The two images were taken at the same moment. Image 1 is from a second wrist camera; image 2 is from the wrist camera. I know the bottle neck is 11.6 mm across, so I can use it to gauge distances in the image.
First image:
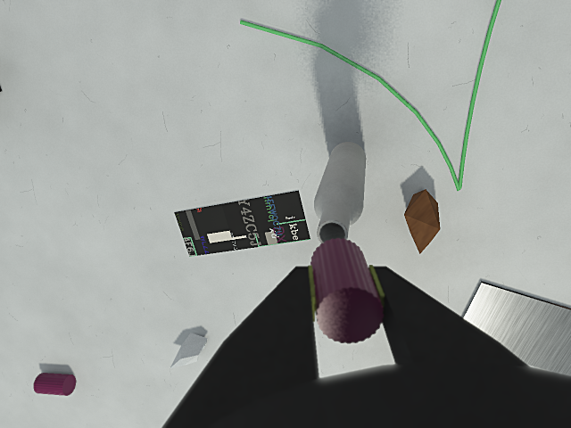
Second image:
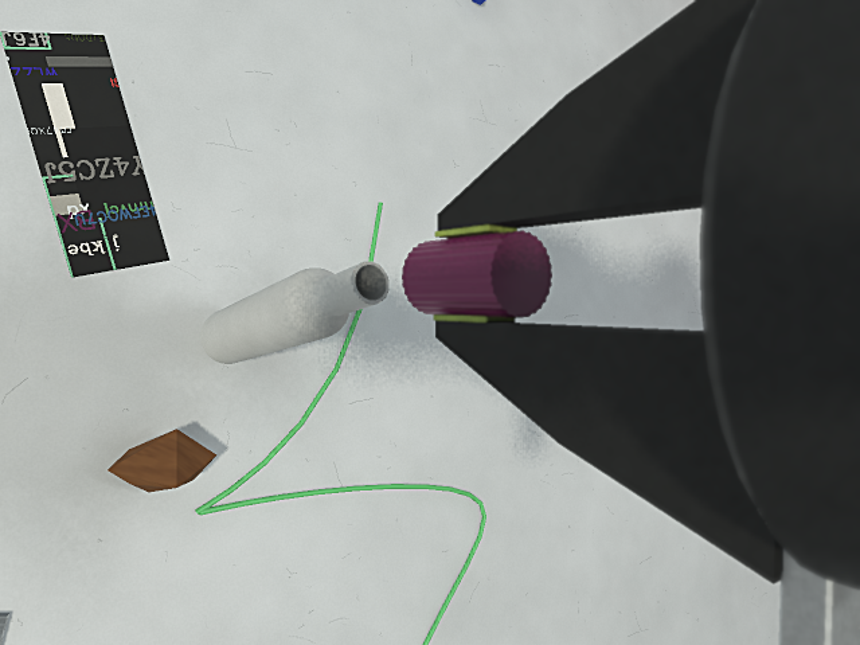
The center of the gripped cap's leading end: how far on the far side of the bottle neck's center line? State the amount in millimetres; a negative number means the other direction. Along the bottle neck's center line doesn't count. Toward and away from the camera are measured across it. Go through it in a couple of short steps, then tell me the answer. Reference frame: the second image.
The second image: leading end at (431, 277), bottle neck at (371, 282)
The first image: leading end at (337, 262), bottle neck at (332, 234)
Let g be the gap along the axis, d the offset away from the second image's camera, and s the offset downward in the second image
s ≈ 3.9 mm
In the second image it looks 13.5 mm out along the axis: 0.56 g + 0.83 d - 0.02 s = 13.5
In the first image it looks 8.4 mm out along the axis: 0.42 g - 0.81 d - 0.41 s = 8.4
Solving: g = 24.1 mm, d = 0.1 mm
=> 0.1

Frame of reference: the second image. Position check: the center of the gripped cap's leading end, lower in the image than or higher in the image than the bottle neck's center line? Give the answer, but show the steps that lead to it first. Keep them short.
Leading end at (431, 277), bottle neck at (371, 282)
Gap along the axis ≈ 24.0 mm
Pushed straight on, it lands at (376, 296)
Its miss has a component of 15.1 px down in the image
Scale that way ≈ 3.83 px/mm
Offset = 15.1 / 3.83 = 3.9 mm
=> lower

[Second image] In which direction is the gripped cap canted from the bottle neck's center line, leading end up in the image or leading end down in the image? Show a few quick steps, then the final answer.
Leading end at (431, 277)
20 mm back along its center line: (490, 275)
If it were straight, that would be at (489, 258)
The difference has a component of 16.8 px down in the image
At about 4.82 px/mm, that's 16.8 / 4.82 = 3.5 mm
Its tail end leans asin(3.5 / 20) = 10° that way, so its leading end points up in the image
=> up
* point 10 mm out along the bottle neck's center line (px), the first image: (329, 246)
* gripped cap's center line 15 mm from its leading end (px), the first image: (343, 287)
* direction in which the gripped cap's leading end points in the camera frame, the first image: [0.02, -0.36, 0.93]
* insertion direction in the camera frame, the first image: [0.20, -0.36, 0.91]
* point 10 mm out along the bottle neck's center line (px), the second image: (392, 274)
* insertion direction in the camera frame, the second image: [-0.58, 0.16, 0.80]
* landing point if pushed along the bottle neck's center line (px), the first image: (342, 231)

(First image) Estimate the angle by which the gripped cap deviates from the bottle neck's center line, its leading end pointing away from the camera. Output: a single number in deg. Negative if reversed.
2

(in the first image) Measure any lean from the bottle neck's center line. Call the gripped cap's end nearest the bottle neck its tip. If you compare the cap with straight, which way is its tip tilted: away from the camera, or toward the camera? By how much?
Away from the camera, 2 degrees
